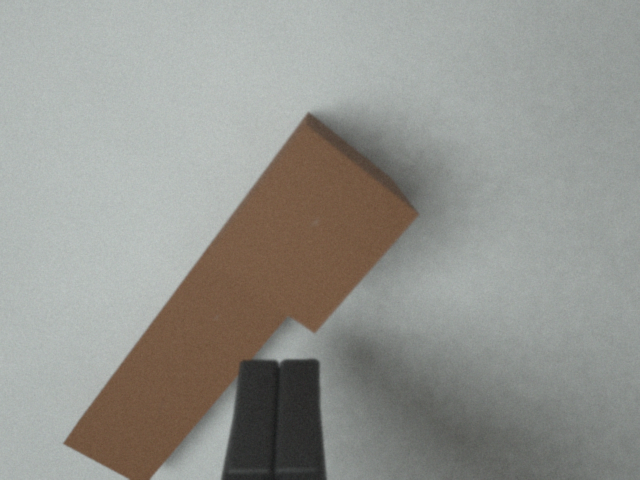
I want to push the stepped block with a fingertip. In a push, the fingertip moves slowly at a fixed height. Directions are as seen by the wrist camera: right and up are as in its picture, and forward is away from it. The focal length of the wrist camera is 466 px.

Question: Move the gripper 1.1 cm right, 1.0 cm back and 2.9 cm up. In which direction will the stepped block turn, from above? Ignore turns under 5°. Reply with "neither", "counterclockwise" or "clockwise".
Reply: counterclockwise

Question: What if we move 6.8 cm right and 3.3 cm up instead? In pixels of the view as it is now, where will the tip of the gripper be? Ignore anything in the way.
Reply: (534, 262)

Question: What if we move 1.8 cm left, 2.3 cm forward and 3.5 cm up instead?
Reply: (233, 251)
